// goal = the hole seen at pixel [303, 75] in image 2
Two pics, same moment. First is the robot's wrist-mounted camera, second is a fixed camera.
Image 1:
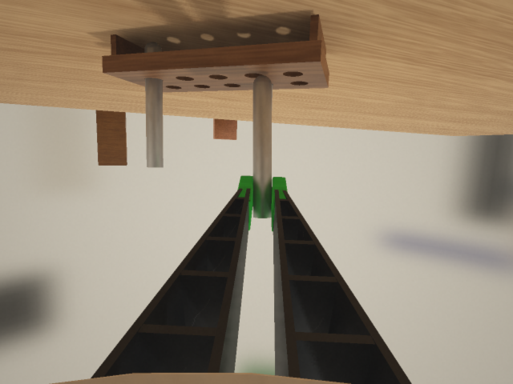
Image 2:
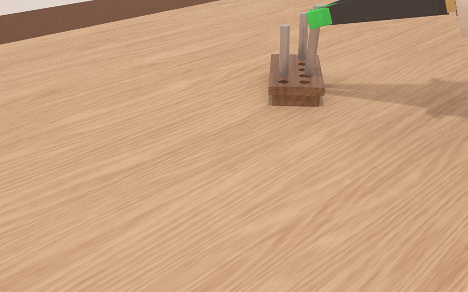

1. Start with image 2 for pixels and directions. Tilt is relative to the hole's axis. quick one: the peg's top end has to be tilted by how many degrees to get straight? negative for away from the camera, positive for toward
-3°

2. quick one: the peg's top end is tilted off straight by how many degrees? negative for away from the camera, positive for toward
+3°

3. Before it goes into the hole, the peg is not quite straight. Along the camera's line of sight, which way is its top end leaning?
Toward the camera

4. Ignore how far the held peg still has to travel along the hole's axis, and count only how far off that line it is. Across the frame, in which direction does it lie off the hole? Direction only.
right

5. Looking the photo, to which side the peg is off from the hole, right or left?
Right

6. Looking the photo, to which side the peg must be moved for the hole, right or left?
Left

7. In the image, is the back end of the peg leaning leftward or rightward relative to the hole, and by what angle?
Rightward, 4°

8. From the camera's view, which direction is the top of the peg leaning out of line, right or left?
Right

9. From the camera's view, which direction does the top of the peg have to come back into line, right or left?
Left

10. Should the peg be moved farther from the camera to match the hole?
Yes
